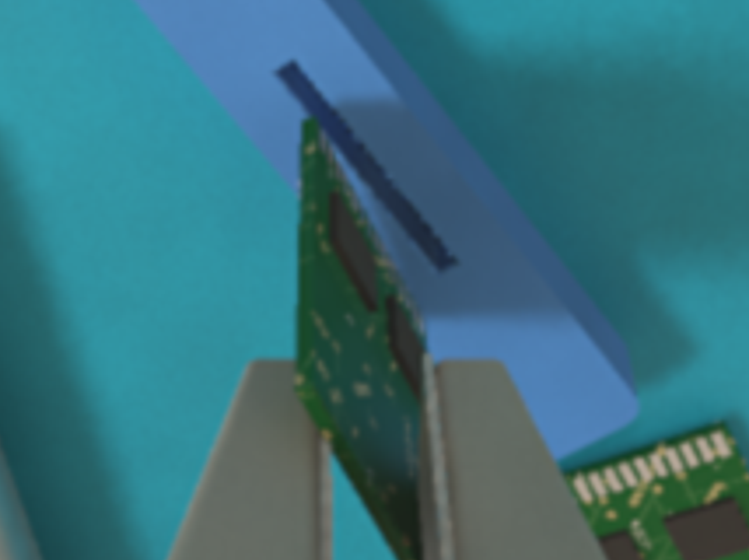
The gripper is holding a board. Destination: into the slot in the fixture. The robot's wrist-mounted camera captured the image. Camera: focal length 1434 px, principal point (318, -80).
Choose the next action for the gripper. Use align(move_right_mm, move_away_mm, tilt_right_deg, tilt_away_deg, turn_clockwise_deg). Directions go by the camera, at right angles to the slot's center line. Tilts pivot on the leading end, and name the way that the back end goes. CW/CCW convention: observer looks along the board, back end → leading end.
align(0.0, -5.5, -4, -2, -12)
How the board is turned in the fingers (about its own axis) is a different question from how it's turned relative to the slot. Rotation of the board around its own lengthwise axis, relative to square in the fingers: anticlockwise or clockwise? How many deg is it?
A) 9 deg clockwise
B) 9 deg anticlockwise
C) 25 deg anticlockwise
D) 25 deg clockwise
C
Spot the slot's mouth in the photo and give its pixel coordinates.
(368, 170)
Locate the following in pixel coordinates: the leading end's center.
(364, 222)
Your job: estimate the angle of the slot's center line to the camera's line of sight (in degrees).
31 deg
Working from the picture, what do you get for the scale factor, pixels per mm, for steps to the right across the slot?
9.2
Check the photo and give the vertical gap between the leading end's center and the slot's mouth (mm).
2 mm
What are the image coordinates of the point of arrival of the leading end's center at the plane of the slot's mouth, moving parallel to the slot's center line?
(365, 213)
